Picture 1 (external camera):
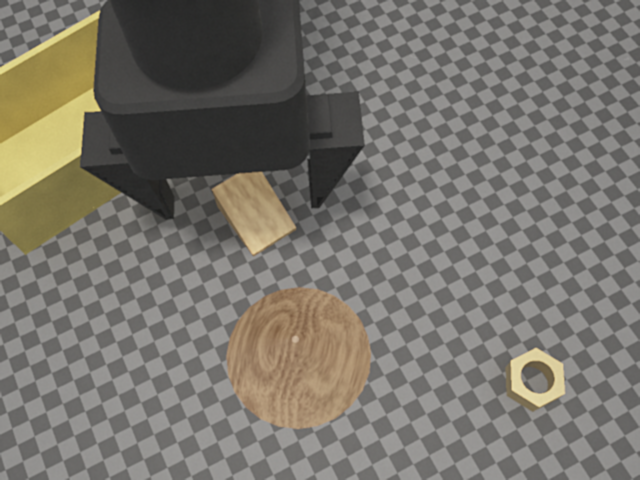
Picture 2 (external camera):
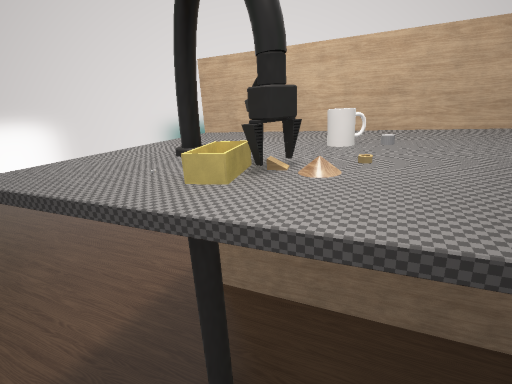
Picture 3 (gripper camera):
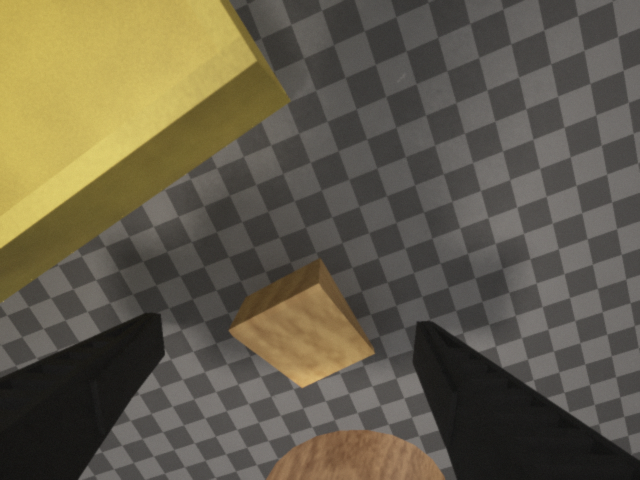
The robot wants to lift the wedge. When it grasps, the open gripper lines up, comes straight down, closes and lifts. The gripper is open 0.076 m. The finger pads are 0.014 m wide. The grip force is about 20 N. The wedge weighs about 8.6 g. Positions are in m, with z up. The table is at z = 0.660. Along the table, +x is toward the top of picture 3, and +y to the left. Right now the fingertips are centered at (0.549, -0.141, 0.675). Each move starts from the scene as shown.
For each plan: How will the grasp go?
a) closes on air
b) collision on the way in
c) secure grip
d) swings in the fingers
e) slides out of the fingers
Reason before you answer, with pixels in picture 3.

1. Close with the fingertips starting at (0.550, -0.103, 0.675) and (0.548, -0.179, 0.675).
Open fingertips: (163, 334) and (414, 341)
Their height above the table: 0.015 m
Way in: clear.
The fingers overlap it by 0.007 m from their tips.
They meet a corner or a slope.
That's too steep for friction to hold.
Answer: e

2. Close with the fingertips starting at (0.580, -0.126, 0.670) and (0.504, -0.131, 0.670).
Open fingertips: (238, 235) and (266, 443)
Their height above the table: 0.010 m
Way in: clear.
The fingers overlap it by 0.012 m from their tips.
They meet a corner or a slope.
That's too steep for friction to hold.
Answer: e
